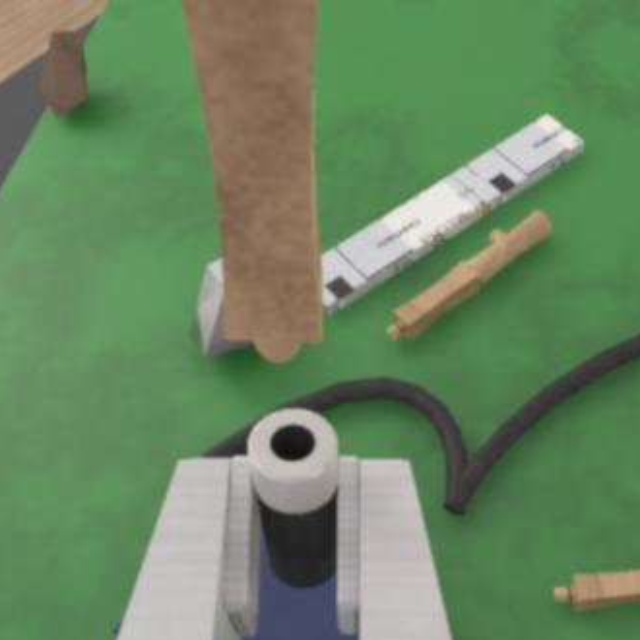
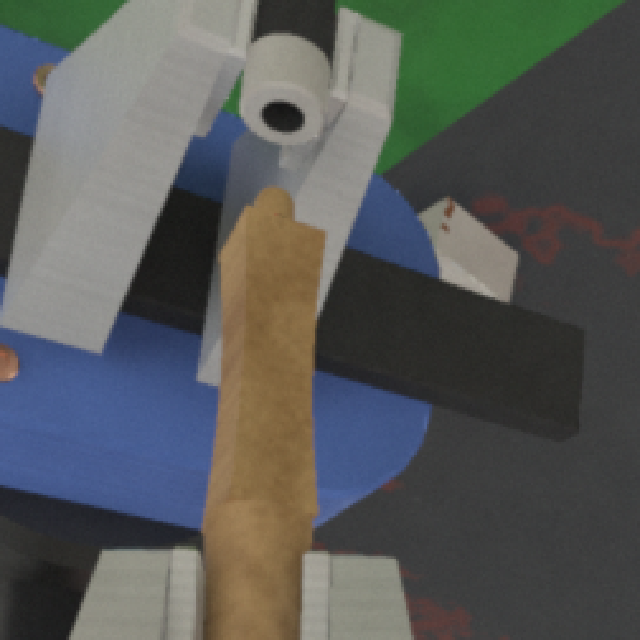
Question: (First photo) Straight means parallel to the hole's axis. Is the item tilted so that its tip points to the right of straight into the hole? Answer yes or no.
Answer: no

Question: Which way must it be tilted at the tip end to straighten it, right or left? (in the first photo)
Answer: right

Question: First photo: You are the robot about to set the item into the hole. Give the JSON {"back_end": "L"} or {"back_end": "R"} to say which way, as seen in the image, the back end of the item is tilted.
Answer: {"back_end": "R"}

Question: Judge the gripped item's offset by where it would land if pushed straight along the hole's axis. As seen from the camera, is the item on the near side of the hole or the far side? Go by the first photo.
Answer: far

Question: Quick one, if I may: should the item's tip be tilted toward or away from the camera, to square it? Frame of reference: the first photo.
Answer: Away

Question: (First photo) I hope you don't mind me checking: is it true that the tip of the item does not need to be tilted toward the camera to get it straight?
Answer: Yes

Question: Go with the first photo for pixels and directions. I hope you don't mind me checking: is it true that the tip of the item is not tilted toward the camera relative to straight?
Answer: No
